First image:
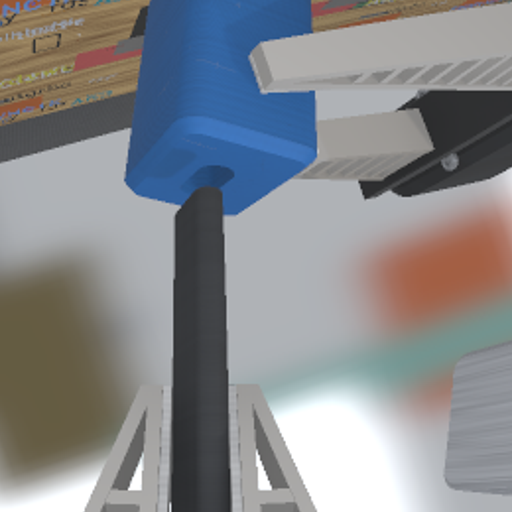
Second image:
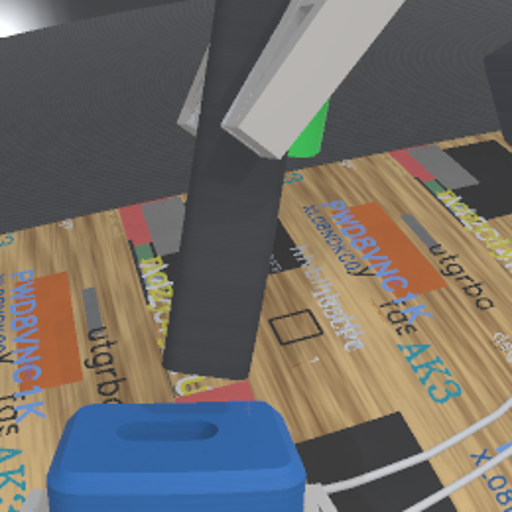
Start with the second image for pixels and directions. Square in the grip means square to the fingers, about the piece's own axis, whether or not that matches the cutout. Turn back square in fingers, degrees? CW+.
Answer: -24°
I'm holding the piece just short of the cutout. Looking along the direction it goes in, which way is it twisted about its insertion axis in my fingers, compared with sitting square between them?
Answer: Clockwise
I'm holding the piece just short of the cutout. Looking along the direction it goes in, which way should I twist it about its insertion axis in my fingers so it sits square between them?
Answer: Counterclockwise
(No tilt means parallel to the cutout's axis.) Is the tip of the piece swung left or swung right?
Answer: It's swung left.
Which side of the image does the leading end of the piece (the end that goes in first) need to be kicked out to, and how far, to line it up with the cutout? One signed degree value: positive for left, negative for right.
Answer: -10°
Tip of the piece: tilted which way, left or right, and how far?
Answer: 10° to the left
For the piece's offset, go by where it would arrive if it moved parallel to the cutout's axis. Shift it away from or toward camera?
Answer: Toward
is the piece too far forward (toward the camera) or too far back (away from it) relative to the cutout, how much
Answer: too far back, 3.4 mm
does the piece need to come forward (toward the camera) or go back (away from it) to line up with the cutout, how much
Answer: forward, 3.4 mm
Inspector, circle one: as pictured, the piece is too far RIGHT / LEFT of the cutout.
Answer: Right
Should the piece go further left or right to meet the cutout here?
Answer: left
